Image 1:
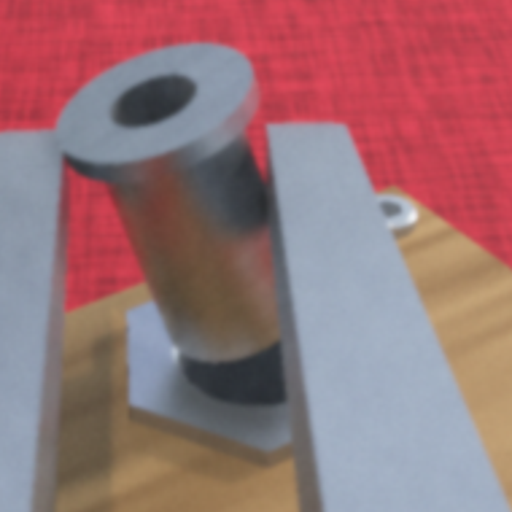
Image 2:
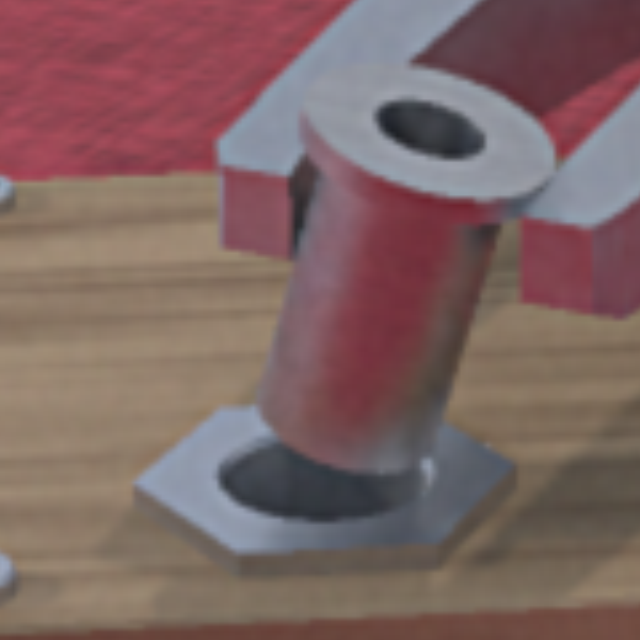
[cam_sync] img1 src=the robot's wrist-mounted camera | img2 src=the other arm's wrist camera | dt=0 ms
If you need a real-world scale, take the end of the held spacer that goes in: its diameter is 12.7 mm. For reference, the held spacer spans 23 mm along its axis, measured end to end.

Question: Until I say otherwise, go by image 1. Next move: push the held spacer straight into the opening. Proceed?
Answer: No. Swing the held spacer's rear end 17 deg right, pivoting on its tip. Shift the held spacer 2 mm right. Then push it straight in.
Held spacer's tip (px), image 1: [235, 313]
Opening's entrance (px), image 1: [255, 351]
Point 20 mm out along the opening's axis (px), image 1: [256, 164]
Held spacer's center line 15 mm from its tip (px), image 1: [183, 179]
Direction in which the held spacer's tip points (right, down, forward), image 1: [0.34, 0.81, 0.47]
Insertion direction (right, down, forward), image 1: [0.05, 0.86, 0.51]
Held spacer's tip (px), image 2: [346, 418]
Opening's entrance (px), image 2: [325, 473]
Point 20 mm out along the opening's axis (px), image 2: [317, 202]
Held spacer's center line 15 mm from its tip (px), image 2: [400, 233]
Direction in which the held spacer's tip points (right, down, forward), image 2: [-0.22, 0.88, 0.41]
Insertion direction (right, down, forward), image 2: [0.04, 0.96, 0.29]
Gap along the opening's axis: 4 mm
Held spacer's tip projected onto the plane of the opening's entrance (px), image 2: [347, 477]
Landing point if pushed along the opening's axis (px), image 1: [236, 352]
